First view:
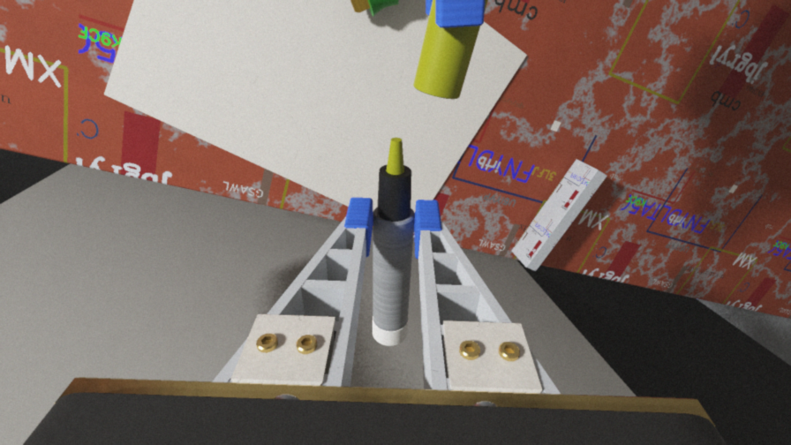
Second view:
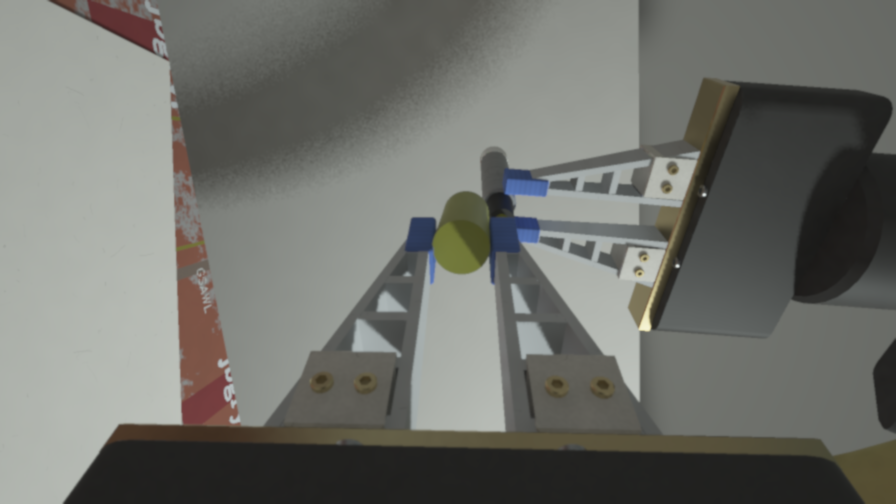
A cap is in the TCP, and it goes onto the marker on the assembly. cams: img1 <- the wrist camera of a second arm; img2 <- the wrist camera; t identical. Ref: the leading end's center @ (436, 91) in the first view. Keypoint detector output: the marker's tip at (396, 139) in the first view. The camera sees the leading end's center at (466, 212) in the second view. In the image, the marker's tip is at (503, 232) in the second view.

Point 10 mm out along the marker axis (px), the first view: (397, 108)
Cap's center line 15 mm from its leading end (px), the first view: (448, 43)
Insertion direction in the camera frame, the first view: [-0.03, 0.83, 0.55]
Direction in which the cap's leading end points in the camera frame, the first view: [-0.21, 0.83, 0.51]
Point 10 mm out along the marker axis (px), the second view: (504, 245)
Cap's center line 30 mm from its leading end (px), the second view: (462, 238)
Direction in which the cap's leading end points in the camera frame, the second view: [0.07, -0.34, 0.94]
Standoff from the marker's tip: 11.2 mm
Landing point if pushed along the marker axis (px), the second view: (466, 200)
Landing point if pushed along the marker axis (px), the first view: (433, 124)

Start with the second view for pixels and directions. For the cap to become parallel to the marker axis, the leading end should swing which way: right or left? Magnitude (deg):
Left, 1°

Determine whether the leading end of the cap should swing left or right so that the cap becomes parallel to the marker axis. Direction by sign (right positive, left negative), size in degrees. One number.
-1

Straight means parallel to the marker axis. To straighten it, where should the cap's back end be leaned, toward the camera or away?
It should be leaned away from the camera.

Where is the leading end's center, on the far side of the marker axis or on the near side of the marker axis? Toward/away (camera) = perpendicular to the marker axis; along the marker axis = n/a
Near side

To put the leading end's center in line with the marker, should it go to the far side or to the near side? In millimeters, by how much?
Far side, 15.0 mm

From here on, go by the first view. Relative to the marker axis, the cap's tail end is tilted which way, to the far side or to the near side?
Far side

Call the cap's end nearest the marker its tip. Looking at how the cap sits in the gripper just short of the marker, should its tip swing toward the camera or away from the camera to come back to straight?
Its tip should swing 3° away from the camera.
